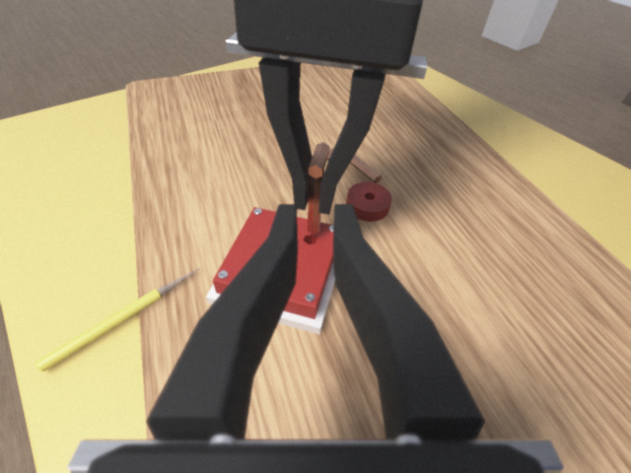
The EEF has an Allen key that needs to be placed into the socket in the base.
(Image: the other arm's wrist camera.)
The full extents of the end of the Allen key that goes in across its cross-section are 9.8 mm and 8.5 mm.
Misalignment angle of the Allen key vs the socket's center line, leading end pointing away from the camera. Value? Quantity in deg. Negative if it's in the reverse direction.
0
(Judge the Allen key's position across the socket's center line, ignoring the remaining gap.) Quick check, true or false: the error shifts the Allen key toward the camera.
False
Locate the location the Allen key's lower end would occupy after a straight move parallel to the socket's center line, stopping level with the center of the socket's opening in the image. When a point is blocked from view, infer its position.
(313, 236)
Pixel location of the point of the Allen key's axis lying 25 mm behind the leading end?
(314, 205)
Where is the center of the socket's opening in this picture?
(310, 238)
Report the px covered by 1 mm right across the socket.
1.4
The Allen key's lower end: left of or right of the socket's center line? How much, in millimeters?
Right, 2 mm
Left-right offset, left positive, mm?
-2 mm
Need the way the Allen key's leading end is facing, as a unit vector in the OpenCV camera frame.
[-0.04, 0.66, 0.75]
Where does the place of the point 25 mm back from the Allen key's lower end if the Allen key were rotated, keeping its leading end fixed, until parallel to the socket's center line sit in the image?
(314, 205)
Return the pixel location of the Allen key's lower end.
(313, 230)
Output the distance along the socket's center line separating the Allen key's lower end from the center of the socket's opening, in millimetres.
7 mm
